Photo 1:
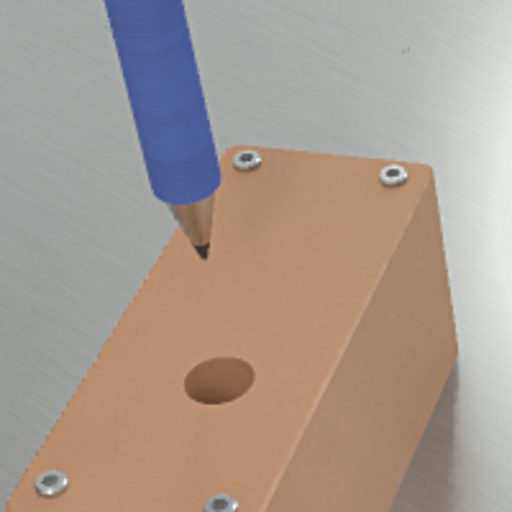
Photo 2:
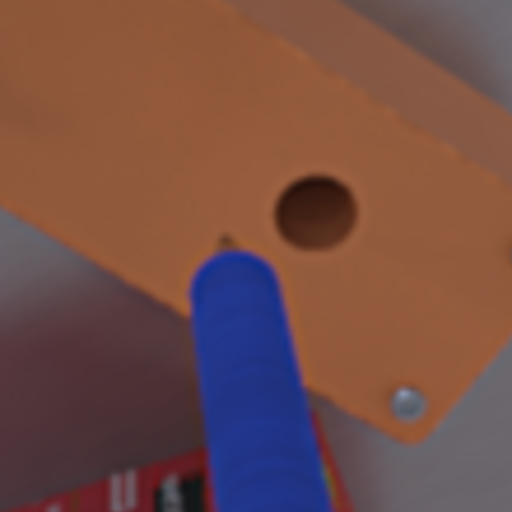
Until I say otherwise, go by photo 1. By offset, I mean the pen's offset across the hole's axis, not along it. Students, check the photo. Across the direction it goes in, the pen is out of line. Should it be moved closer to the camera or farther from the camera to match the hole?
Closer
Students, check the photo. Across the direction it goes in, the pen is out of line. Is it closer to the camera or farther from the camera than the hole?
Farther
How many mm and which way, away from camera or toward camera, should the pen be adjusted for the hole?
11.6 mm toward the camera.
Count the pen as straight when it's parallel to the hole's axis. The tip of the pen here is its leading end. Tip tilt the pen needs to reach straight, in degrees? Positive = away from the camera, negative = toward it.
-1.8°
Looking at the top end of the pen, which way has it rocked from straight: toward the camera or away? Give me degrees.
Toward the camera, 1.8°
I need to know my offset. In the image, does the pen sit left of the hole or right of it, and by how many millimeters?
Right of it, 2.0 mm
